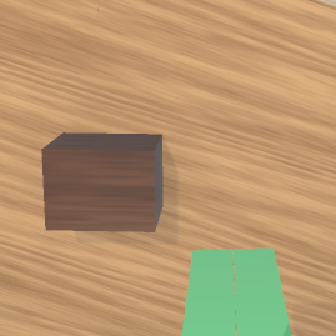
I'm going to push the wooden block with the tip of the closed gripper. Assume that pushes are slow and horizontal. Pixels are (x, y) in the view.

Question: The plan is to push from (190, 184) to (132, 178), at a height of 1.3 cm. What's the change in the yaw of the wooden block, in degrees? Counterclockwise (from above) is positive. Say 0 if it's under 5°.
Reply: 0

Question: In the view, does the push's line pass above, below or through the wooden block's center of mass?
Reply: Through it

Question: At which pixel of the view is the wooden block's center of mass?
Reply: (106, 179)

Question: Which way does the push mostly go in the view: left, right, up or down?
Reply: left
